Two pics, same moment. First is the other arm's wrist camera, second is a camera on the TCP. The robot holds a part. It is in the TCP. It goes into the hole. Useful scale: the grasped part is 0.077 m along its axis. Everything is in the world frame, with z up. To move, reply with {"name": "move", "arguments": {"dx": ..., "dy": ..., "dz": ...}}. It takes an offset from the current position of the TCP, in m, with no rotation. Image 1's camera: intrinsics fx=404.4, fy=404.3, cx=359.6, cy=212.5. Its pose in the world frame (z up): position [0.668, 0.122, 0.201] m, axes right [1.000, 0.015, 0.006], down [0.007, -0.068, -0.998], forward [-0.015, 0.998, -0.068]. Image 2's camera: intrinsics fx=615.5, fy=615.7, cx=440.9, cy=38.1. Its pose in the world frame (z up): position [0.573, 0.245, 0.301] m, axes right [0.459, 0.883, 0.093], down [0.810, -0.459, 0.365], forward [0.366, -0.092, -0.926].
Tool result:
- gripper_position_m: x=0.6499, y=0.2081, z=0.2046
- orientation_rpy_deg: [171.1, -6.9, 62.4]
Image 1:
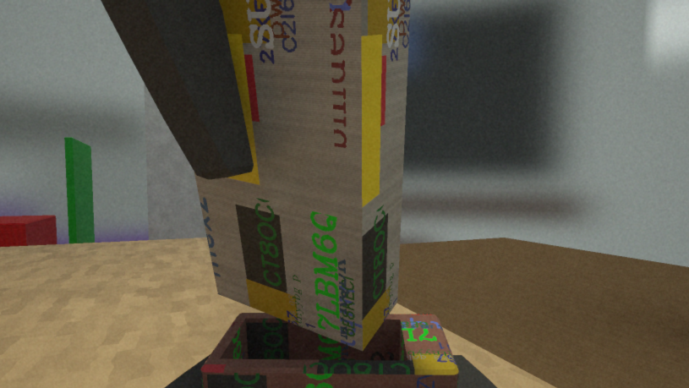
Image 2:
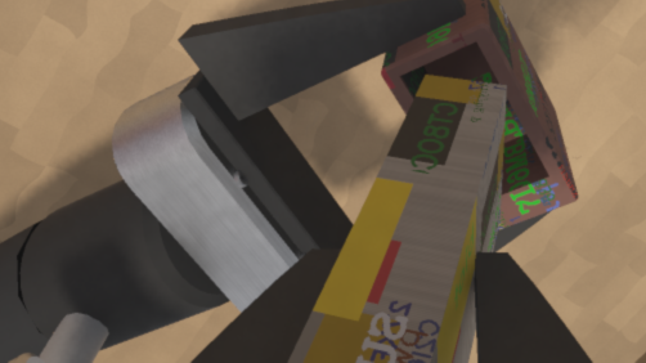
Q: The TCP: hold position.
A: {"name": "move", "arguments": {"dx": 0.0000, "dy": 0.0000, "dz": 0.0000}}
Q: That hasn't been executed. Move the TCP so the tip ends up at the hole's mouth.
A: {"name": "move", "arguments": {"dx": 0.0027, "dy": 0.0037, "dz": -0.0110}}
